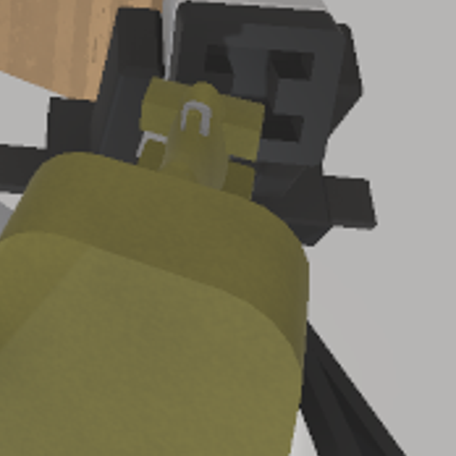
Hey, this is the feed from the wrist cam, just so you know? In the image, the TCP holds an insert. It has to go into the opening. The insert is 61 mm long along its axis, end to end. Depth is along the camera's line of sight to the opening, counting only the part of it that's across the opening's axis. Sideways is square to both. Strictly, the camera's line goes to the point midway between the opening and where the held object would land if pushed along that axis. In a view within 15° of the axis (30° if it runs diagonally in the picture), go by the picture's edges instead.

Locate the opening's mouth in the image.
(254, 93)
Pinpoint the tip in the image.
(202, 134)
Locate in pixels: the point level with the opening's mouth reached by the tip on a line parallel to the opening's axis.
(192, 99)
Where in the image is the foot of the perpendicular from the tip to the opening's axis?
(267, 129)
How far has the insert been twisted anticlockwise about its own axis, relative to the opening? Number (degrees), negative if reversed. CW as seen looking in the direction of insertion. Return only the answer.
0
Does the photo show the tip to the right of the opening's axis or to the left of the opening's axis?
Left
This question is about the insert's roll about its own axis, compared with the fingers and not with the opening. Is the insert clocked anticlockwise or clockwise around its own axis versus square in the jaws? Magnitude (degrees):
0 deg
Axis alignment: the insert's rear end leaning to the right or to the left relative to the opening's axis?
Left
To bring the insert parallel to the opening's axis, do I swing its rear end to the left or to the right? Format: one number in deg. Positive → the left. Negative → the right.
-16
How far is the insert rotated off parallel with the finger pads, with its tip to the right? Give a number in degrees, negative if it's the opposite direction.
24
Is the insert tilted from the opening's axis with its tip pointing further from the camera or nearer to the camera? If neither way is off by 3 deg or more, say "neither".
Further
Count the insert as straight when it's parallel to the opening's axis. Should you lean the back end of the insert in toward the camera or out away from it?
away
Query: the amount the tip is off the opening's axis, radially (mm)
11
